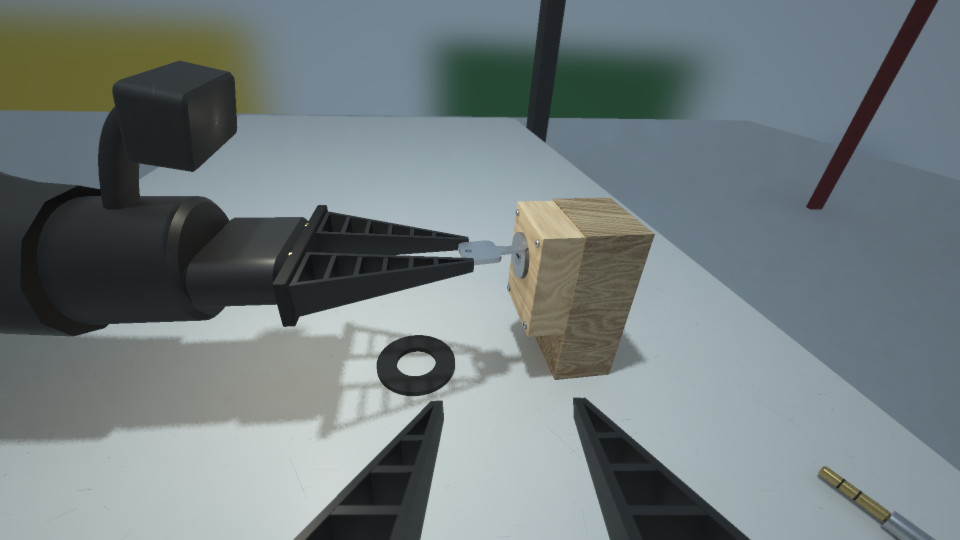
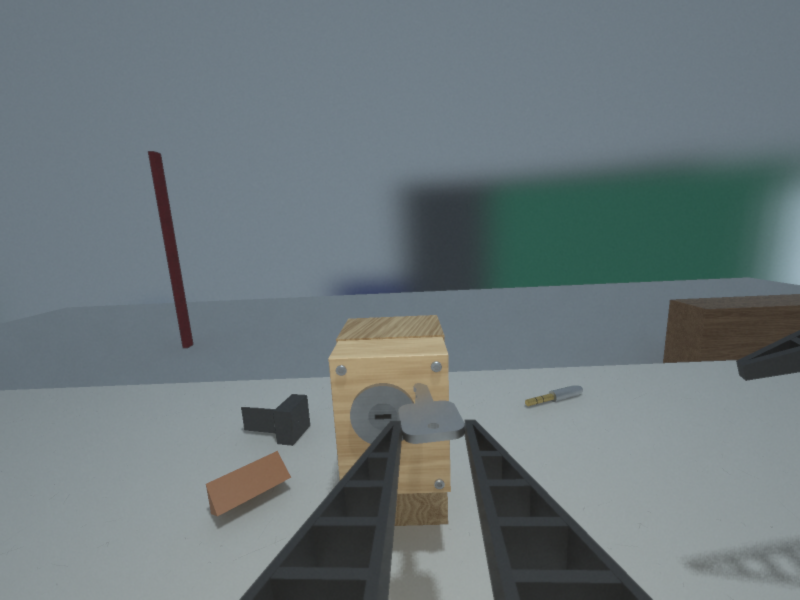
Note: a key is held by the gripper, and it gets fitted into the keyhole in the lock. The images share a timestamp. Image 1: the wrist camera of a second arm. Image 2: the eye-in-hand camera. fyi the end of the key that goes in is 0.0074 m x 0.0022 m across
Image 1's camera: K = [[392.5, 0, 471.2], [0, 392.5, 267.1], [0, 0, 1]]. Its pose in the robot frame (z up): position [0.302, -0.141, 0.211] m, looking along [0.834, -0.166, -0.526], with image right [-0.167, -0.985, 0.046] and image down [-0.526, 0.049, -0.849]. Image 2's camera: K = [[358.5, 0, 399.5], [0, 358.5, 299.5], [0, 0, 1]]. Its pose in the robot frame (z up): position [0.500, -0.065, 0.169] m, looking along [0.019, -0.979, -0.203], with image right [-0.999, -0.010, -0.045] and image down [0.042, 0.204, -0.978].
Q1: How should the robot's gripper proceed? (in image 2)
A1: Swing the key's back end 6.5° left, pivoting on its leading end. Shift the key 15.3 mm left and 15.6 mm farther from the camera. Then slide it straight in.

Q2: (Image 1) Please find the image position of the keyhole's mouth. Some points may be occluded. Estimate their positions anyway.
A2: [517, 255]

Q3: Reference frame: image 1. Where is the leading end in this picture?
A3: [527, 247]

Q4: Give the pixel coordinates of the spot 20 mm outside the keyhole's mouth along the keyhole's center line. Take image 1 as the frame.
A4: [487, 256]

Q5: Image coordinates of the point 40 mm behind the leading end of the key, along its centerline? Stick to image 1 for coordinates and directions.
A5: [462, 254]

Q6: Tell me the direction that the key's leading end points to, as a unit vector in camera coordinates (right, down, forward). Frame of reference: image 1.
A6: [0.96, -0.10, 0.26]

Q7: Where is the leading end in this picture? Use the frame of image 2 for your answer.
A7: [417, 385]

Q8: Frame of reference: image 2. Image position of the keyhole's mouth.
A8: [383, 416]

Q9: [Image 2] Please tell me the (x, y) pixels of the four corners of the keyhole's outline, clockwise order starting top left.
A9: [374, 414], [391, 413], [391, 418], [374, 419]

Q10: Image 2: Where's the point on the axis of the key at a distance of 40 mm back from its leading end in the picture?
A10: [435, 436]

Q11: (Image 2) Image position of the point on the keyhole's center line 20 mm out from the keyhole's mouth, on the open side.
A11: [380, 443]

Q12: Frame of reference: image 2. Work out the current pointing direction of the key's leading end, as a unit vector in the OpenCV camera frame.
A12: [-0.10, -0.19, 0.98]

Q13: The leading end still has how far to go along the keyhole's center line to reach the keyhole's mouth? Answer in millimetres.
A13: 0.3 mm

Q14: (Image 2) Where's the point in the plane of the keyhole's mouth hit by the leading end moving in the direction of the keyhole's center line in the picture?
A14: [417, 385]

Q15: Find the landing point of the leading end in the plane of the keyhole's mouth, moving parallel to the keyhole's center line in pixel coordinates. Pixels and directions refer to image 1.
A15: [527, 247]

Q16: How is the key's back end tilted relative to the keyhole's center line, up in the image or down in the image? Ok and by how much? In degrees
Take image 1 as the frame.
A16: Down, 3.0°

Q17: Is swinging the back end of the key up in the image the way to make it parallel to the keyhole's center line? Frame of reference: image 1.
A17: Yes
